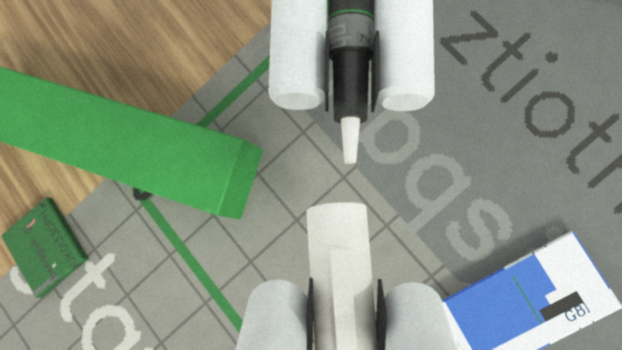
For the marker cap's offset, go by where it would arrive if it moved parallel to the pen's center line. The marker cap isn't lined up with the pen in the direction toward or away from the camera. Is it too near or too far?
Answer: Too near
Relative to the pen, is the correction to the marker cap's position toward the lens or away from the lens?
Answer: Away from the lens
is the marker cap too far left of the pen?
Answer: yes
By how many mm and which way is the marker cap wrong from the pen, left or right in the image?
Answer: 3.1 mm left
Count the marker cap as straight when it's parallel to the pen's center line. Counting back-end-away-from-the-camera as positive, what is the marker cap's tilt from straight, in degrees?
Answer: -2.1 degrees
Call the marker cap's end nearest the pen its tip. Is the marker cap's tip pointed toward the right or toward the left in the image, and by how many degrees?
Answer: Toward the left, 4.8°
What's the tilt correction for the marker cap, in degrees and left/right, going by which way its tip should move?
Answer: 4.8° right
